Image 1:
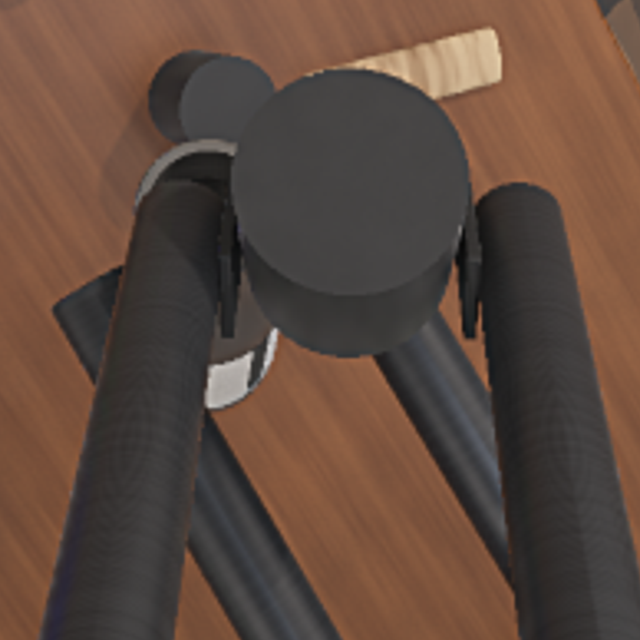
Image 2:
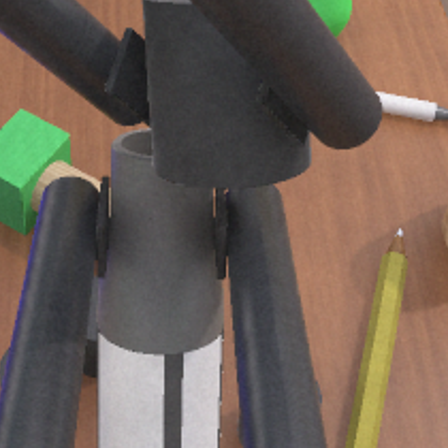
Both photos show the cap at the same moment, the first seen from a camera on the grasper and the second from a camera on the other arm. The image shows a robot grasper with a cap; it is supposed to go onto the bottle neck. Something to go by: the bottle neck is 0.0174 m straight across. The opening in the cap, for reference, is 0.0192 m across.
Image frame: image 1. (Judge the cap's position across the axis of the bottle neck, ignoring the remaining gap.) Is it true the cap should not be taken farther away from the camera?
No

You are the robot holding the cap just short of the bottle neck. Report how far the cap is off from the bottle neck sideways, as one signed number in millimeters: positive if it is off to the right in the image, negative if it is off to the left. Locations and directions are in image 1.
+17.3 mm

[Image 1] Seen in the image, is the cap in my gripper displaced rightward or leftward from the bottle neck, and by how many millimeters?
Rightward, 17.3 mm

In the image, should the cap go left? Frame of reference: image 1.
Yes

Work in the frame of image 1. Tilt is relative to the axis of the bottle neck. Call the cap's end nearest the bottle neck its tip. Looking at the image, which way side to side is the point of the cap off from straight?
Right
